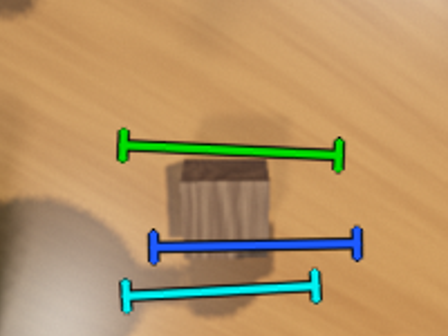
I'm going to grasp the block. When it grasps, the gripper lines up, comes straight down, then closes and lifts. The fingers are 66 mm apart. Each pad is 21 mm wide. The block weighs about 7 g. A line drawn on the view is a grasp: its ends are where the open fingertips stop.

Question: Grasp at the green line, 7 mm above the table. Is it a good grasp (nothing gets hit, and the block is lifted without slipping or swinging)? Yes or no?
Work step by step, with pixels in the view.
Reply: Open fingertips: (123, 145) and (338, 155)
Way in: clear.
The fingers overlap it by 10 mm from their tips.
Width at the pads: 25 mm
Once gripped, the pads press on it head-on.
Weight: about 7 g
Center of mass: (225, 208), 12 mm horizontally from the middle of where it's gripped
The pads can hold that.
Answer: Yes
